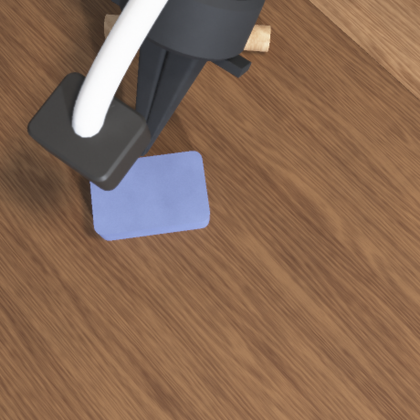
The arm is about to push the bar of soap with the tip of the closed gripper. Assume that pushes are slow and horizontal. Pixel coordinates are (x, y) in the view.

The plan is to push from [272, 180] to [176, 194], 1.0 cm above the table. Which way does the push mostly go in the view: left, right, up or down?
left

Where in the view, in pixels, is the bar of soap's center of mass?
[150, 196]

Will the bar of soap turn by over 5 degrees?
No.
